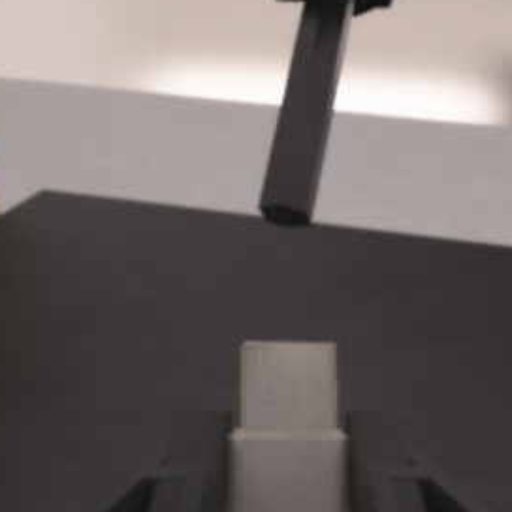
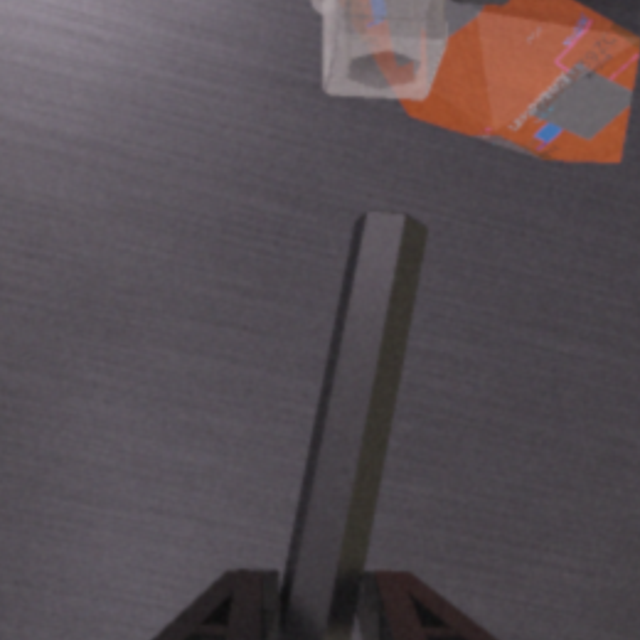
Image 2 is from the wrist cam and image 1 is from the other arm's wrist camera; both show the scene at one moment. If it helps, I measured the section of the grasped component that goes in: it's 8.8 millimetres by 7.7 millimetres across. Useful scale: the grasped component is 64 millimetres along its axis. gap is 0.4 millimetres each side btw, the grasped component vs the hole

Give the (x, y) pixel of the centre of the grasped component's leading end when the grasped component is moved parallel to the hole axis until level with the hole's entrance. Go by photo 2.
(390, 72)
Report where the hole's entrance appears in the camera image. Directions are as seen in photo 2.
(383, 70)
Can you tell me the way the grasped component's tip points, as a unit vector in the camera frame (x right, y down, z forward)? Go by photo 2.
[0.20, -0.95, 0.23]
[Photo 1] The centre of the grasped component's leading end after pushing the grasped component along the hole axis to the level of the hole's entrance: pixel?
(282, 346)
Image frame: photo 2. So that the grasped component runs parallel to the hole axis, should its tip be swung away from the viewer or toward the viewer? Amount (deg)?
Away, 3 degrees
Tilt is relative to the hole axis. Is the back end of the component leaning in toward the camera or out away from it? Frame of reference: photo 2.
away
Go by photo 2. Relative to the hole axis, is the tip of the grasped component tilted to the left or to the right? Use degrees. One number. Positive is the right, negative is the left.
11
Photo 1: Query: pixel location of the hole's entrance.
(288, 346)
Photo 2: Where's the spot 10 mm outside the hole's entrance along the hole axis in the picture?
(384, 145)
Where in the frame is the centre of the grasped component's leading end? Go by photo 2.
(392, 221)
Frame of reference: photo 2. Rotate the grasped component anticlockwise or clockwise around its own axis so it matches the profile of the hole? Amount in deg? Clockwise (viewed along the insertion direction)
Anticlockwise, 12 degrees
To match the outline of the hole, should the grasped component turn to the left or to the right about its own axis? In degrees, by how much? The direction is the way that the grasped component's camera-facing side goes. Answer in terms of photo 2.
Left, 12 degrees
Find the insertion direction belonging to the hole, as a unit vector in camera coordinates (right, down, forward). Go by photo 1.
[0.00, 0.98, -0.22]
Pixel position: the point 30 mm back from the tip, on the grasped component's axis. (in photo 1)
(318, 55)
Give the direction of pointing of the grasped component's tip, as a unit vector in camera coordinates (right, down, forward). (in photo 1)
[-0.18, 0.94, -0.30]
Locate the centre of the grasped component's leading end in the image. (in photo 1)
(284, 219)
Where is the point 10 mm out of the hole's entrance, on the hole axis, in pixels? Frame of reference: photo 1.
(289, 279)
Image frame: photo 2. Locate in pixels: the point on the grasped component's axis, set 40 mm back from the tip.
(326, 557)
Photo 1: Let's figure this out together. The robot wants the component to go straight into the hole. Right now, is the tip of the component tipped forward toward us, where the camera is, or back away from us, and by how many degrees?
Forward toward us, 5 degrees.
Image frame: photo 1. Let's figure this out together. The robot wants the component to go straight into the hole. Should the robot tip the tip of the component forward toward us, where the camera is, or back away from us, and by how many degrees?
Back away from us, 5 degrees.
